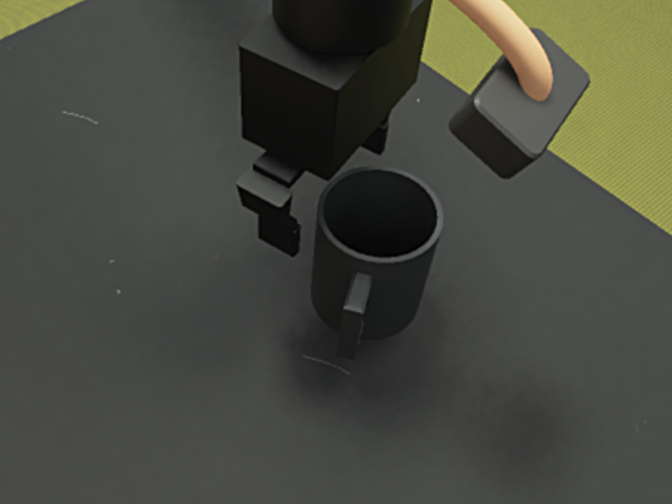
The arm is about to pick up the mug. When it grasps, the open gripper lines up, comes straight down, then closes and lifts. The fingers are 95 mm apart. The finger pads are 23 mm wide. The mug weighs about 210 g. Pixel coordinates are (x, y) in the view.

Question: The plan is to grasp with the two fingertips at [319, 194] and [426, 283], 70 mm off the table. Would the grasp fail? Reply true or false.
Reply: false
